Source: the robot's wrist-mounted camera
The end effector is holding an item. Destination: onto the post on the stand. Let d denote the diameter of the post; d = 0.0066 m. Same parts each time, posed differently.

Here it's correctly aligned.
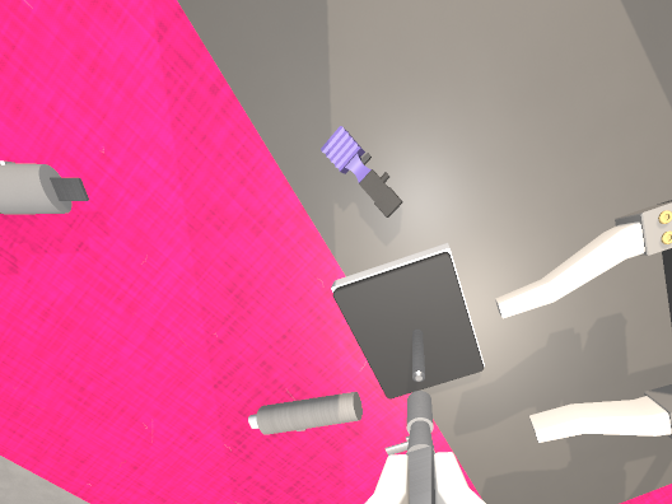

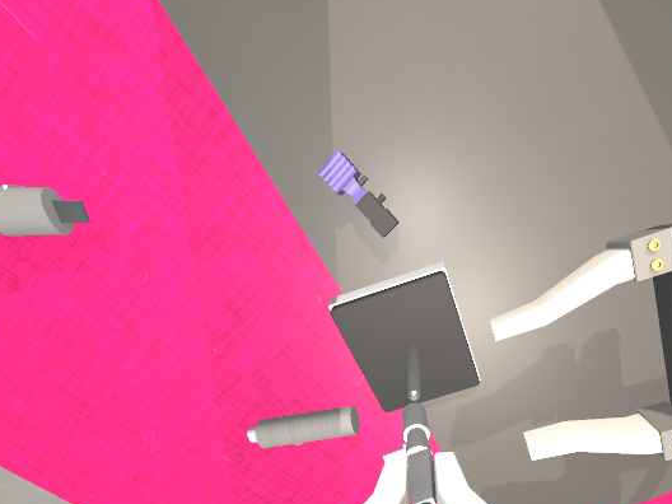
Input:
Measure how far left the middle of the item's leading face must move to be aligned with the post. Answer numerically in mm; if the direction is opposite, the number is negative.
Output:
0.0
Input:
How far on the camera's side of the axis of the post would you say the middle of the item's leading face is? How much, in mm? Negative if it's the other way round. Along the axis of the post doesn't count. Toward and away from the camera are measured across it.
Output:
3.1
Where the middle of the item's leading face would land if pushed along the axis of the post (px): (414, 392)
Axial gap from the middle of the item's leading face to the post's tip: 15.5 mm

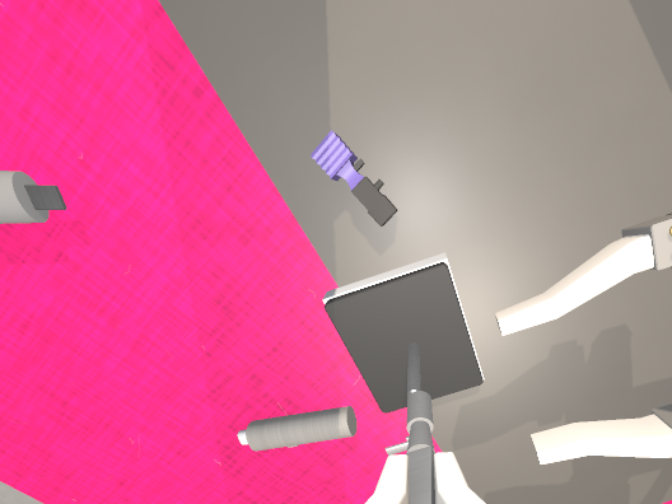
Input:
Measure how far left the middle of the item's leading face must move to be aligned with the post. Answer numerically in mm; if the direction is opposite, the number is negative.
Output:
2.4
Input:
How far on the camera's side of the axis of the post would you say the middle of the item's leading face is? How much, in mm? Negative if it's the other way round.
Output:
2.3
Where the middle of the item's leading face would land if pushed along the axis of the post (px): (419, 393)
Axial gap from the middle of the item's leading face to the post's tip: 5.1 mm

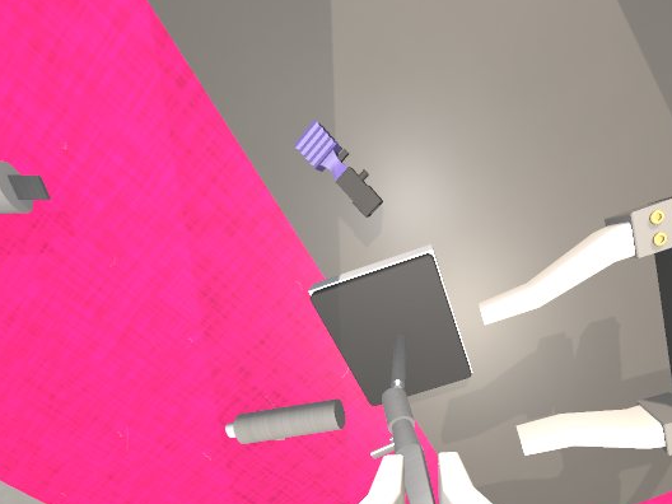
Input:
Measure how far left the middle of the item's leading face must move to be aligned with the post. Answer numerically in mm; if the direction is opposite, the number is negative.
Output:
-1.4
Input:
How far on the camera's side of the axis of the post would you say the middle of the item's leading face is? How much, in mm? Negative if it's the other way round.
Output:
1.8
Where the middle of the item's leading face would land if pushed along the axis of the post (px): (394, 384)
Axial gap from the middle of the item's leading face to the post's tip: 9.4 mm

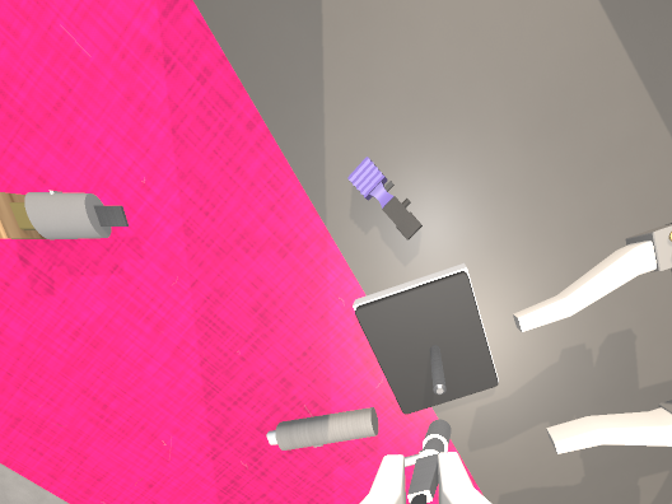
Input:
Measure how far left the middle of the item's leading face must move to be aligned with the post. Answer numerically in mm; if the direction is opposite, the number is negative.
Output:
-2.2
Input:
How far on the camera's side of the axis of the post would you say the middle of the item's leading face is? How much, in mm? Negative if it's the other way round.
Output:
-9.2
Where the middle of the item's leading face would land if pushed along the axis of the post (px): (437, 406)
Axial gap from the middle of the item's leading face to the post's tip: 19.7 mm
